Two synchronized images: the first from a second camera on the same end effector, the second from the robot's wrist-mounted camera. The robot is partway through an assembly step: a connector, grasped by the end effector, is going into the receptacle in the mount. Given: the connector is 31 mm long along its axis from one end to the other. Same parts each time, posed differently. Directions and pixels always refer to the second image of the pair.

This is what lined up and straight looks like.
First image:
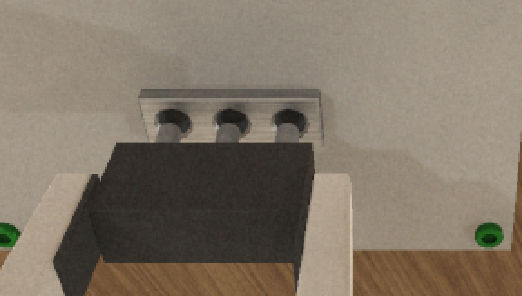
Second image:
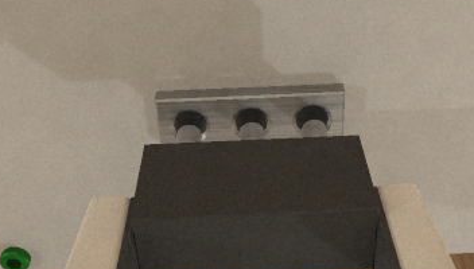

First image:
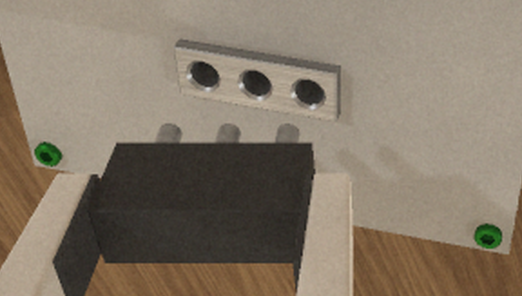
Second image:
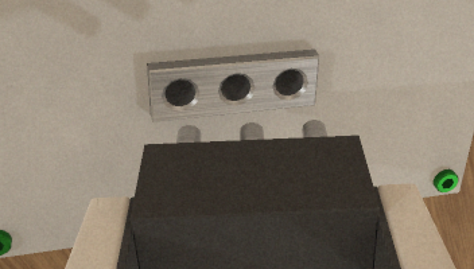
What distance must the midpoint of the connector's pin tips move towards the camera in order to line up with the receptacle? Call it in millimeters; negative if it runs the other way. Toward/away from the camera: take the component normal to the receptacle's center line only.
-1
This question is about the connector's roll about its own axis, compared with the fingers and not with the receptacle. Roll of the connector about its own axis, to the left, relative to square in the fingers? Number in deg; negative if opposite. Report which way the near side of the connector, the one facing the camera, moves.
0
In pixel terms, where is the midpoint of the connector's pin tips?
(251, 132)
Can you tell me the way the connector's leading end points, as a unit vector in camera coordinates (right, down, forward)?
[-0.04, -0.53, 0.84]

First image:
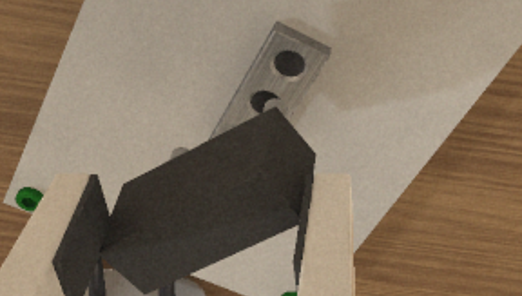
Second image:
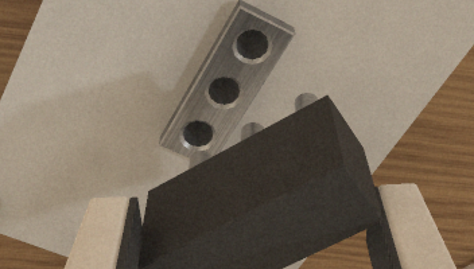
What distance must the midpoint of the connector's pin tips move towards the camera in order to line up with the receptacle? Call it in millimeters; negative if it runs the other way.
2
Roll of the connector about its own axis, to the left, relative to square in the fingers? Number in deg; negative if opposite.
30
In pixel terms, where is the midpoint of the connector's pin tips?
(252, 132)
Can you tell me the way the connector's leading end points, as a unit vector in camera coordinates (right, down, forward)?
[-0.04, -0.53, 0.84]
